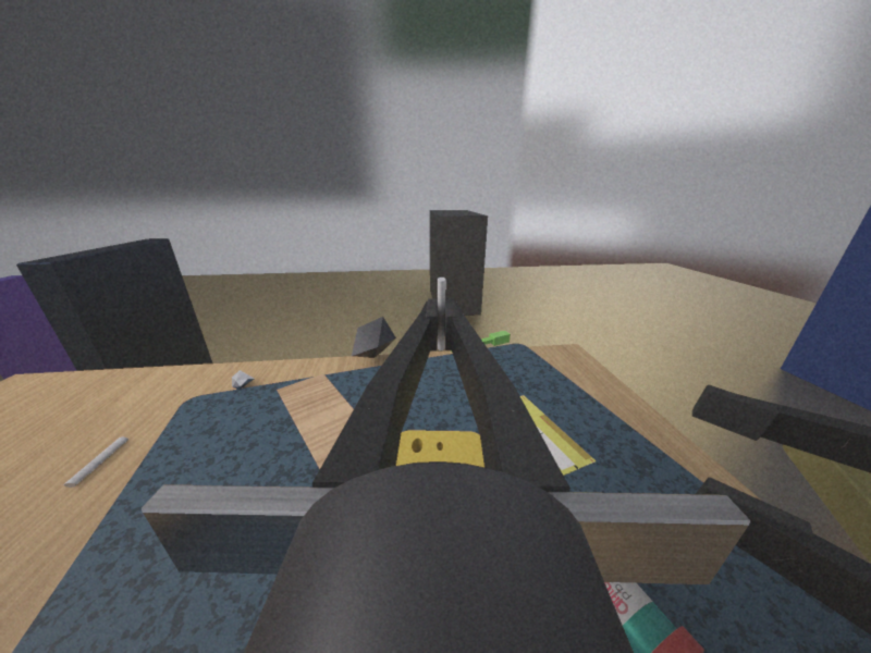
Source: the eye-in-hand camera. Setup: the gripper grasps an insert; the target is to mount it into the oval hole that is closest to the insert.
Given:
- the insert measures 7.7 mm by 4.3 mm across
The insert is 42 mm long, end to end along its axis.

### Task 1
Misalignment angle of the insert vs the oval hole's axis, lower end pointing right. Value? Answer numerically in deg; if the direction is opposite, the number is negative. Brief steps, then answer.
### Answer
Lower end at (441, 347)
30 mm back along its center line: (441, 300)
If it were straight, that would be at (441, 300)
The difference has a component of 0.1 px left
At about 1.8 px/mm, that's 0.1 / 1.8 = 0.1 mm
Its rear end leans asin(0.1 / 30) = 0° that way
Final answer: 0

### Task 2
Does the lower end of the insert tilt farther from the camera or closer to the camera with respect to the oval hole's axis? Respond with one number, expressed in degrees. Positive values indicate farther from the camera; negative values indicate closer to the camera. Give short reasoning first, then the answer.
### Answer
If it were straight, the insert would be seen about 62° from end-on
It's seen about 62° from end-on
Its rear end leans 62 - 62 = 0°
Final answer: 0

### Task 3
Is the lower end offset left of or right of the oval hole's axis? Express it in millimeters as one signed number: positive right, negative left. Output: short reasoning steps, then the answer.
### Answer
Lower end at (441, 347), oval hole at (440, 445)
Gap along the axis ≈ 78.3 mm
Pushed straight in, it lands at (440, 445)
Its miss has a component of 0.1 px right
Scale that way ≈ 1.42 px/mm
Offset = 0.1 / 1.42 = 0.1 mm
Final answer: 0.1
